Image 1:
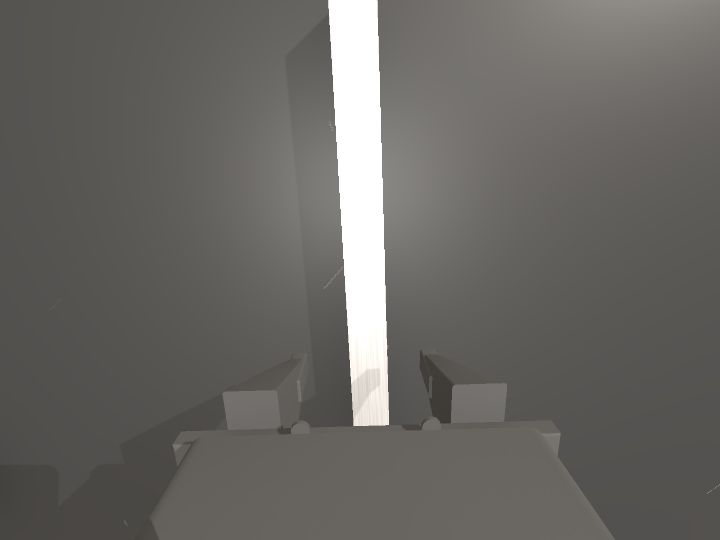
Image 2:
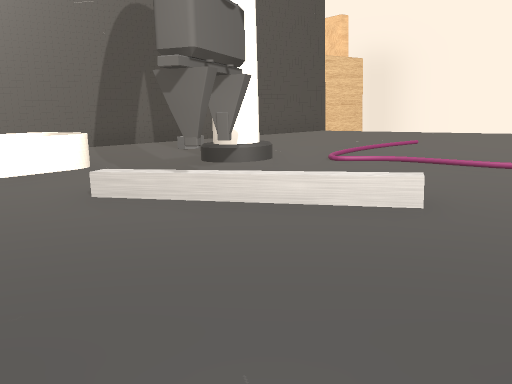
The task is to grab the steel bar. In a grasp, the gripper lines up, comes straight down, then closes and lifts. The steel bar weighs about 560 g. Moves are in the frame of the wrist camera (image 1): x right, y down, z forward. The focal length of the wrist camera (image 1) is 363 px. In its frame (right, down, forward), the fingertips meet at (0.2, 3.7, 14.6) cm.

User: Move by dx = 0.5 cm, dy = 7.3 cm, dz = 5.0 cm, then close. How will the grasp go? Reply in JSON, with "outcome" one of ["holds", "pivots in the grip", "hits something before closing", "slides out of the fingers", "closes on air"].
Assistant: {"outcome": "pivots in the grip"}

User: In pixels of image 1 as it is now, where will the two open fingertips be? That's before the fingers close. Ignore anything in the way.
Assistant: (331, 474) and (414, 471)

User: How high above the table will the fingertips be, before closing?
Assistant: 1.0 cm
